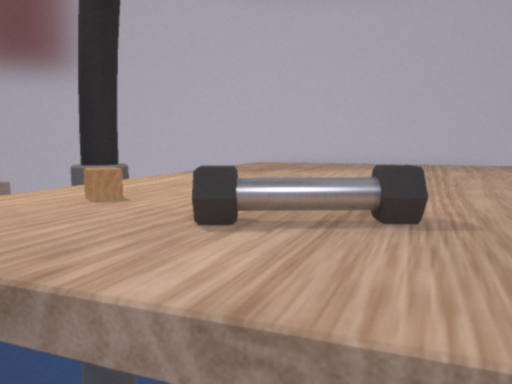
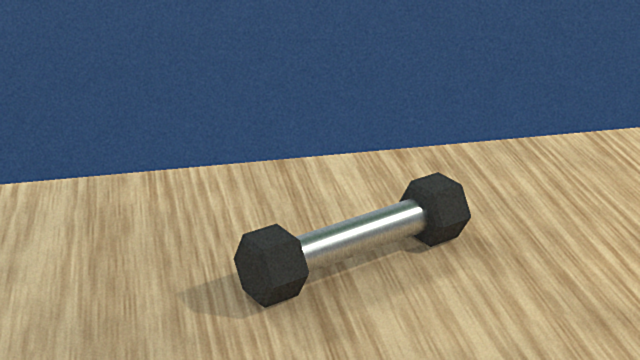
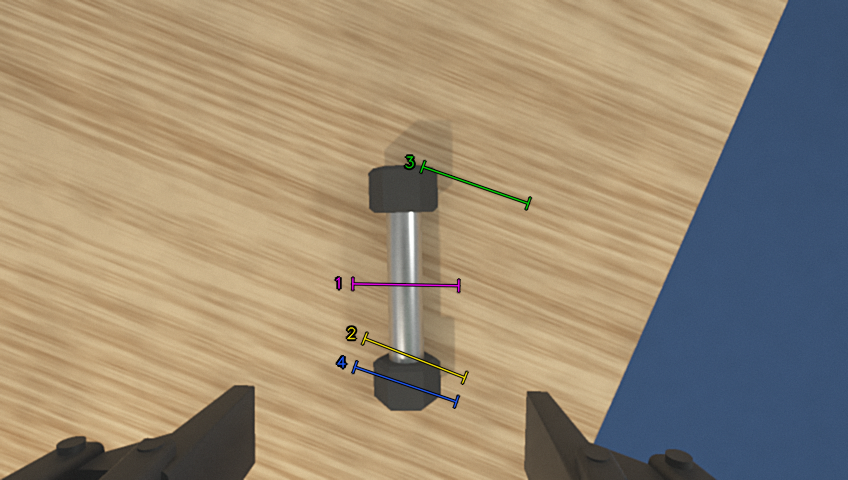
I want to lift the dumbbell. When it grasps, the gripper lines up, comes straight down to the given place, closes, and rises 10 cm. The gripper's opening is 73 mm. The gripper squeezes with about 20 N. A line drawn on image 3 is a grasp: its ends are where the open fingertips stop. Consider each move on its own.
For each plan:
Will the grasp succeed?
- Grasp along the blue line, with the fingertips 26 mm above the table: No.
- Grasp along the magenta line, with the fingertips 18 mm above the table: Yes.
